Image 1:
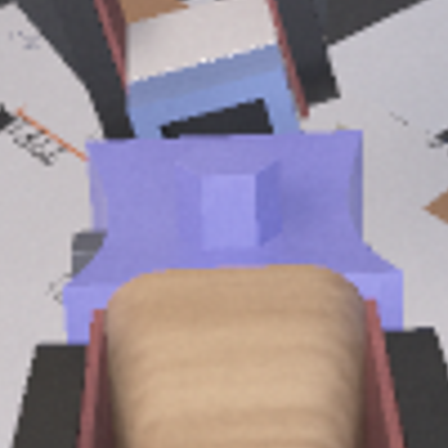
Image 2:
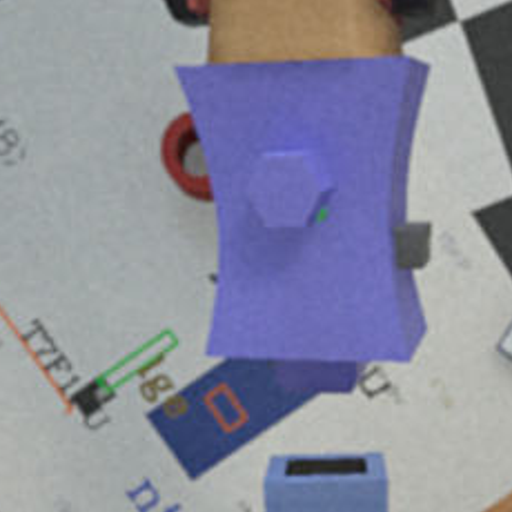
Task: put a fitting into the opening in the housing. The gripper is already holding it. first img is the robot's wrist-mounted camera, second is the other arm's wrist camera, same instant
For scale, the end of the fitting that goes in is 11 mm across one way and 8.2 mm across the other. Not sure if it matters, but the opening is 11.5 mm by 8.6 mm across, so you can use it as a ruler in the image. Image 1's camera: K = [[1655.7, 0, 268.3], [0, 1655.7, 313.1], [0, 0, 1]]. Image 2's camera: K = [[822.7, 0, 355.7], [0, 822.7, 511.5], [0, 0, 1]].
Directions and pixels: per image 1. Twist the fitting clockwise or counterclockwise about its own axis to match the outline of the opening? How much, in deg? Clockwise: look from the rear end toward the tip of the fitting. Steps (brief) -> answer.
Across its tip, its midline runs from [181, 200] to [272, 196]
Matched to the opening, that would run from [183, 209] to [271, 186]
So it's rolled about 13° clockwise
Answer: counterclockwise, 13 degrees

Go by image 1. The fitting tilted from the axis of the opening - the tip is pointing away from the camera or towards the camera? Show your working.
If it were straight, the fitting would be seen about 28° from end-on
It's seen about 22° from end-on
Its rear end leans 28 - 22 = 6° towards the camera, so its tip points away from the camera
Answer: away

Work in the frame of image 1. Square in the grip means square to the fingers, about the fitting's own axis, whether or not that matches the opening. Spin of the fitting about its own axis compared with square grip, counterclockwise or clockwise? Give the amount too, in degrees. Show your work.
Across its tip, its midline runs from [181, 200] to [272, 196]
Square in the fingers, that would run from [181, 200] to [272, 196]
So it's rolled about 0°
Answer: 0 degrees

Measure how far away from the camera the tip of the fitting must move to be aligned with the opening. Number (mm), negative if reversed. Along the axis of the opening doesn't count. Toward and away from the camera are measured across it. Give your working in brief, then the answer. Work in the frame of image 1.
Image 1: tip at [227, 198], opening at [222, 147]
Image 2: tip at [323, 385], opening at [326, 466]
Let g be the gap along the axis, d the offset away from image 1's camera, and s the offset to the right in image 1
s ≈ 0.0 mm
In image 1 it looks 5.1 mm out along the axis: 0.44 g + 0.9 d = 5.1
In image 2 it looks 11.0 mm out along the axis: 0.96 g + 0.27 d + 0.06 s = 11.0
Solving: g = 11.4 mm, d = 0.1 mm
Answer: -0.1

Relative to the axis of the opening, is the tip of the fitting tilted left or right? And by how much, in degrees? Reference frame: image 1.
right, 1 degree

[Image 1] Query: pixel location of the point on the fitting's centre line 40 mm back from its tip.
[237, 388]

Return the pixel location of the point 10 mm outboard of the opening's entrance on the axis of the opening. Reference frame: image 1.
[226, 190]

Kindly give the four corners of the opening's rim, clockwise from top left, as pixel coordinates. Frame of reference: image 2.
[287, 459], [366, 457], [368, 474], [283, 476]

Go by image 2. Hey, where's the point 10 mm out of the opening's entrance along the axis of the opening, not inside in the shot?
[323, 396]

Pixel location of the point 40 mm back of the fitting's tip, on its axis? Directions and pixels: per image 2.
[308, 50]

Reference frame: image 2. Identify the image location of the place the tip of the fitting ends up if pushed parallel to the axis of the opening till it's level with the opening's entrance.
[326, 466]

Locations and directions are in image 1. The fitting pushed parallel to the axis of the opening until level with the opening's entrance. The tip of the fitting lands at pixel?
[222, 148]
